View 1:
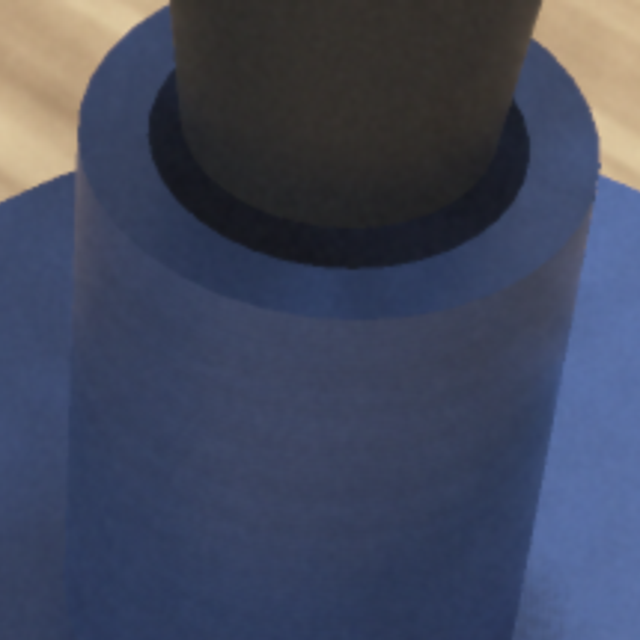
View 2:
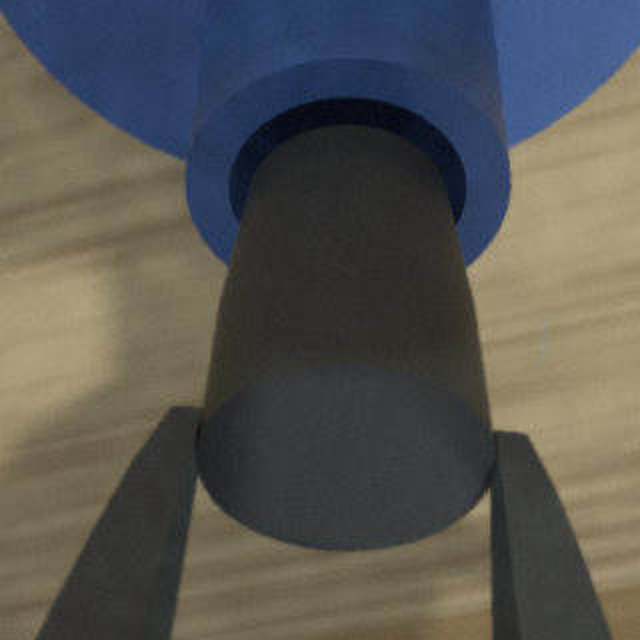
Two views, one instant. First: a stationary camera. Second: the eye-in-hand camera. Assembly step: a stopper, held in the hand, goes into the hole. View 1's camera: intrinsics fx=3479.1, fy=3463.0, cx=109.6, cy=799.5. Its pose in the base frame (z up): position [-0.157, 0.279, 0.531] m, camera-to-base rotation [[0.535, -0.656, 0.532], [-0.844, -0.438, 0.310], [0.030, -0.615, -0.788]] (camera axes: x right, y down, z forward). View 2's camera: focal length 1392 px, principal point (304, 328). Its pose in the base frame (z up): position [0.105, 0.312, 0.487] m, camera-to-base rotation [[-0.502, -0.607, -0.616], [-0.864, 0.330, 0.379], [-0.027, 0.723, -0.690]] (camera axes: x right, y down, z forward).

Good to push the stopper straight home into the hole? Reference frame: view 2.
Yes. It's lined up and straight, so push it straight in.
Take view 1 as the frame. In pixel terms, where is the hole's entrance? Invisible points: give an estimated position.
(339, 136)
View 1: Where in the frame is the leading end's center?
(339, 118)
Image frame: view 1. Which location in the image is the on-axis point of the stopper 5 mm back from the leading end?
(345, 63)
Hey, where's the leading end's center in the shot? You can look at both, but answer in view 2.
(347, 204)
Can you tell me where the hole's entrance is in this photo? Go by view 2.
(347, 193)
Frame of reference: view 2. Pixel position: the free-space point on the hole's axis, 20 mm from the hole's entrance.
(346, 319)
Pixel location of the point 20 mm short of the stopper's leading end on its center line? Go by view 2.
(346, 332)
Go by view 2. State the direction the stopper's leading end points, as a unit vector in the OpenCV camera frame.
[0.03, -0.72, 0.69]
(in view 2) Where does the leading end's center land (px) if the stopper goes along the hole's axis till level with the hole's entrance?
(347, 194)
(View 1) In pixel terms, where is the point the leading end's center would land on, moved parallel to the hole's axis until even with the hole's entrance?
(337, 137)
